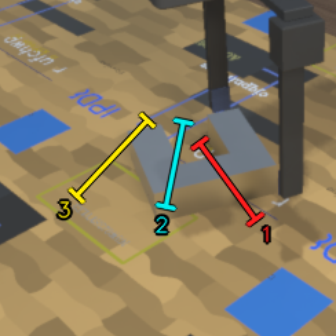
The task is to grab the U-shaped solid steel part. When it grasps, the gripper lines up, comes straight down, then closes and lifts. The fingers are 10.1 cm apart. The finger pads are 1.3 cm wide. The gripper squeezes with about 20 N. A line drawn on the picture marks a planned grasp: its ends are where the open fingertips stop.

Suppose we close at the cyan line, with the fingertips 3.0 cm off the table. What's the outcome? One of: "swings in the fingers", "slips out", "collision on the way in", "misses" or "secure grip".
misses
